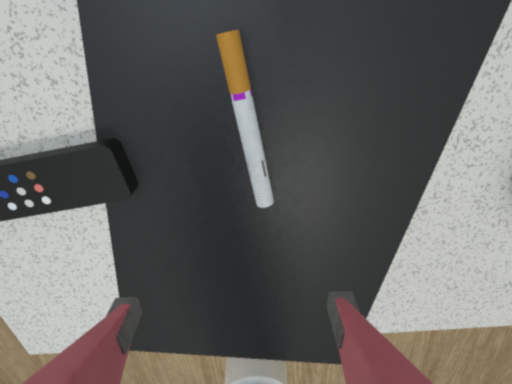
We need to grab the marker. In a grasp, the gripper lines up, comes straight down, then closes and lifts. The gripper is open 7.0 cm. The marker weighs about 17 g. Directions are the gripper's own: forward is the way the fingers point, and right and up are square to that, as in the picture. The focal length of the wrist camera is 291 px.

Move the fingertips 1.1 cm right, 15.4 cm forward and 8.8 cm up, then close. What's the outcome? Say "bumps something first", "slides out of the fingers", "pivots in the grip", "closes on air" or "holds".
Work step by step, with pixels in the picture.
Open fingertips: (204, 34) and (305, 31)
Their height above the table: 0.8 cm
Way in: clear.
The fingers overlap it by 0.9 cm from their tips.
Width at the pads: 1.6 cm
Once gripped, the pads press on it head-on.
Weight: about 17 g
Center of mass: (248, 129), 6.8 cm horizontally from the middle of where it's gripped
The pads can hold that.
Answer: holds
